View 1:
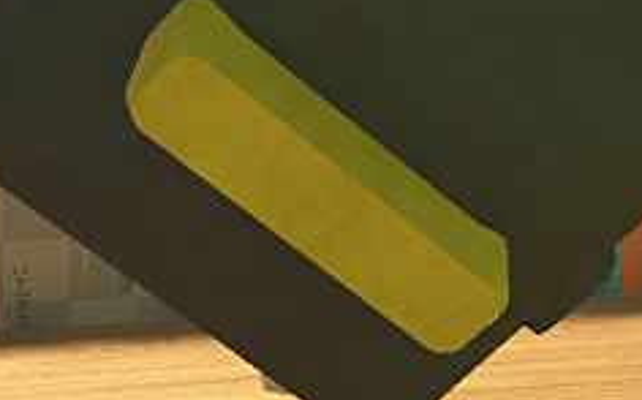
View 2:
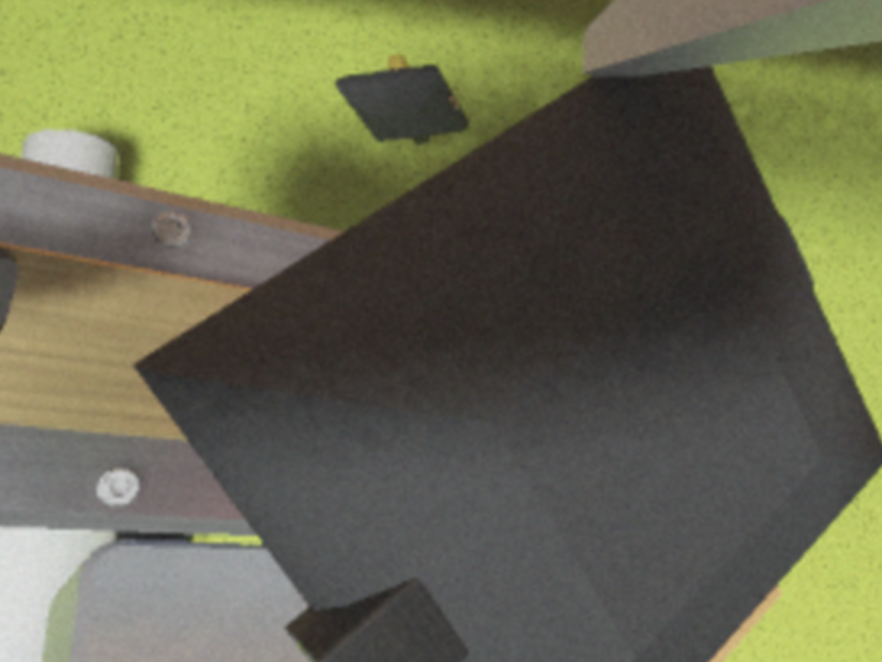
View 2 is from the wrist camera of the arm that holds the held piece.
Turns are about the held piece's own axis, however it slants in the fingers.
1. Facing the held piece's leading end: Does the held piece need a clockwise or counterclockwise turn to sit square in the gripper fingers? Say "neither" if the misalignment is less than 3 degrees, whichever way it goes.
counterclockwise
